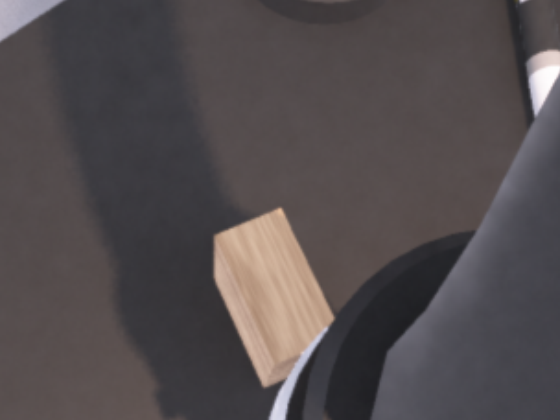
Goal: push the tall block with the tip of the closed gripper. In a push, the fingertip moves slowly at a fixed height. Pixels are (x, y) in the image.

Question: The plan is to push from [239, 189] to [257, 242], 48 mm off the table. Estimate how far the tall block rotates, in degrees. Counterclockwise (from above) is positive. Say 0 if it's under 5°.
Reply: 0

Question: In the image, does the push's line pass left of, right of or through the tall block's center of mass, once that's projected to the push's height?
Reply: Through it

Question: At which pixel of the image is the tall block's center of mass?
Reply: [271, 304]

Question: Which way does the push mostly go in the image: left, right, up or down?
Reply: down
